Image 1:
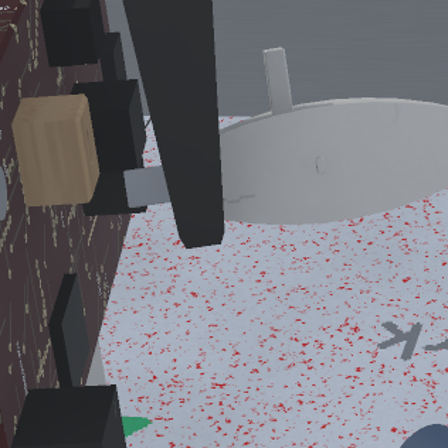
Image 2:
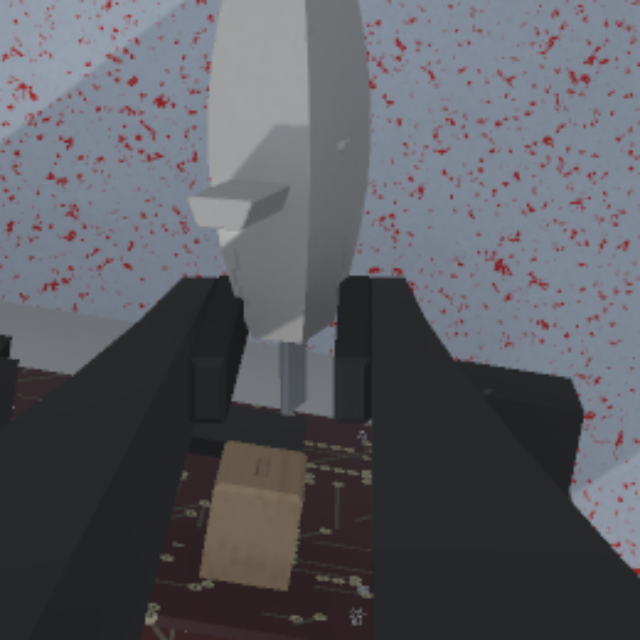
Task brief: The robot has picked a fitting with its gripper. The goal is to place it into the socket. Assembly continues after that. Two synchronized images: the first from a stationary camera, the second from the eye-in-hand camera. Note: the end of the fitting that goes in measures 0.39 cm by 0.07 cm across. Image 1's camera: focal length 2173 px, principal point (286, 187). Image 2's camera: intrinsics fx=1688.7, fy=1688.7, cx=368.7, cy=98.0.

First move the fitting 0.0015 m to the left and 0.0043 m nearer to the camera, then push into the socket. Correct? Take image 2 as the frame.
No. Swing the fitting's back end 10° to the right, pivoting on its tip. Twist it 21° anticlockwise, as seen from its back end. Then make that move, and guide it straight in.
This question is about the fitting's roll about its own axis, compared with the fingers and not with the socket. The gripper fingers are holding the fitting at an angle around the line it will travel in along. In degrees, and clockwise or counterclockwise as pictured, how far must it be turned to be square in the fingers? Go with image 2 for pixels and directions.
21 degrees, counterclockwise
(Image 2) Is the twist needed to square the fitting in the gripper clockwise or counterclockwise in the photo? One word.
counterclockwise
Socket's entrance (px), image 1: (89, 148)
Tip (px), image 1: (126, 189)
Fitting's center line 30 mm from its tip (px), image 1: (415, 147)
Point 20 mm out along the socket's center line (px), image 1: (284, 135)
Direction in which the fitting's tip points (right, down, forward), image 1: [-0.99, 0.14, -0.04]
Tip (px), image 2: (293, 406)
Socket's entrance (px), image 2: (263, 466)
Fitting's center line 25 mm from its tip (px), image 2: (291, 71)
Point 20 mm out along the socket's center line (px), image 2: (308, 196)
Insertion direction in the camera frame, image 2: [-0.17, 0.98, 0.13]
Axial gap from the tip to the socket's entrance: 0.0034 m
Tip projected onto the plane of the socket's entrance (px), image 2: (286, 449)
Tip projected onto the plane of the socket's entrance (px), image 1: (93, 191)
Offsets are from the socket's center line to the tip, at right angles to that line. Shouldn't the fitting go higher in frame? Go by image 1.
Yes
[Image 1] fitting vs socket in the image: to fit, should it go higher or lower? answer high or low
high
